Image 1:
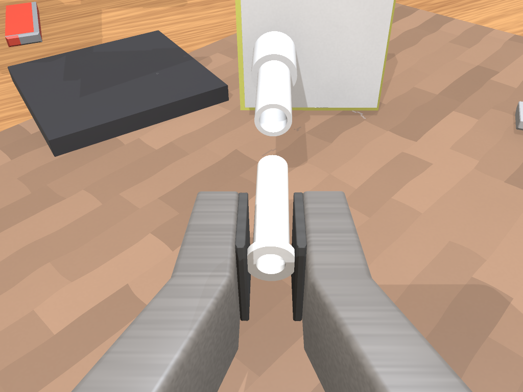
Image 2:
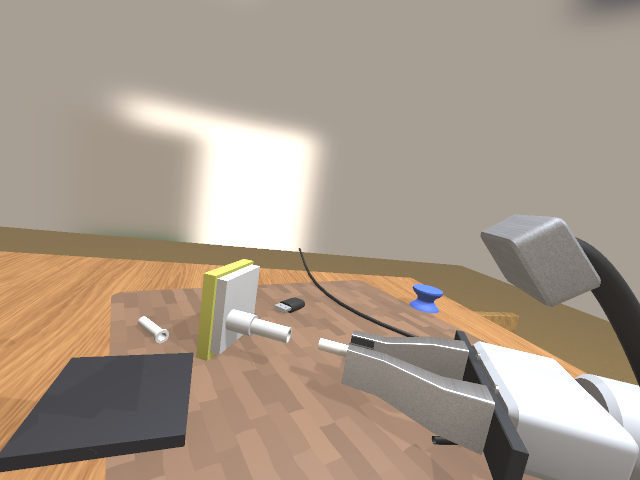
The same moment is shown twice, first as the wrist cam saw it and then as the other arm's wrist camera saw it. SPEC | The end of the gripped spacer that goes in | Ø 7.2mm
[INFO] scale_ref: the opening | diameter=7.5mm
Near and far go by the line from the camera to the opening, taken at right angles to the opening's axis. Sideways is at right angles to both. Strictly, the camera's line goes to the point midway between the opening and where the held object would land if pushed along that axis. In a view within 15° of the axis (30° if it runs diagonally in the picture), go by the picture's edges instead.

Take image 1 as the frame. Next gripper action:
It's lined up and straight, so guide it straight in.
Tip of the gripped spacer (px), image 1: [272, 167]
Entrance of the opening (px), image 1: [273, 120]
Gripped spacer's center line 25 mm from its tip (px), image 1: [271, 245]
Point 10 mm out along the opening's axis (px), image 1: [272, 141]
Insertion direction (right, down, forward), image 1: [0.03, -0.65, 0.76]
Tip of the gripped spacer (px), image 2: [319, 343]
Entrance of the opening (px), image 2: [289, 335]
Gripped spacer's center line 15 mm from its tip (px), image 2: [342, 350]
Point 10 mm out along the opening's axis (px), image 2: [303, 339]
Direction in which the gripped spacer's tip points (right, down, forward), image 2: [-0.96, -0.18, 0.23]
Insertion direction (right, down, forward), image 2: [-0.96, -0.18, 0.23]
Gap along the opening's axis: 21 mm
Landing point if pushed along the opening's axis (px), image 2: [289, 335]
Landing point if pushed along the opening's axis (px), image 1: [273, 120]
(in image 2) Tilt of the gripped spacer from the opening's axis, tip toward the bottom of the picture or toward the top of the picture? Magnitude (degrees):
Down, 0.1 deg
